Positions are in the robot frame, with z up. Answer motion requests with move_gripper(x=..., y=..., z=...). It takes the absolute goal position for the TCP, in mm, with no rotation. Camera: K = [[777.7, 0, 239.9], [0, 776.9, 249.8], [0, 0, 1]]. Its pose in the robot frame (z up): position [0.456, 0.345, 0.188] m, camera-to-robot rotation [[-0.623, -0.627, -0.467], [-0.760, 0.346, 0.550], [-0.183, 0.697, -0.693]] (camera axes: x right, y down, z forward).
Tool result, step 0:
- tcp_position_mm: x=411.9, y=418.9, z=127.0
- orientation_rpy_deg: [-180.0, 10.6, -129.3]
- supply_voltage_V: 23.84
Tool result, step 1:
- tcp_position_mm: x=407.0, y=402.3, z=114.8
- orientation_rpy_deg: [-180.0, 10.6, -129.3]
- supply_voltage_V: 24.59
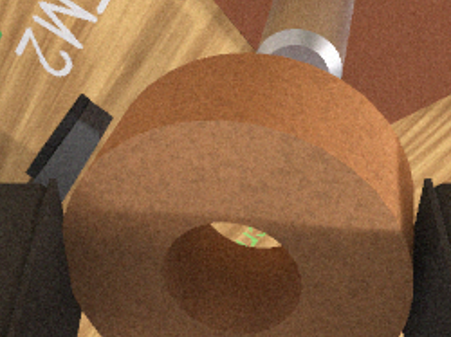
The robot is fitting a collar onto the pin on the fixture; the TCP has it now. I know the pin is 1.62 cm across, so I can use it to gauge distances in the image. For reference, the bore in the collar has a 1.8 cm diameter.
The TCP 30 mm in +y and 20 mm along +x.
move_gripper(x=427.0, y=432.3, z=114.8)

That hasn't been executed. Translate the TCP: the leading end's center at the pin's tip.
move_gripper(x=405.2, y=402.4, z=78.7)
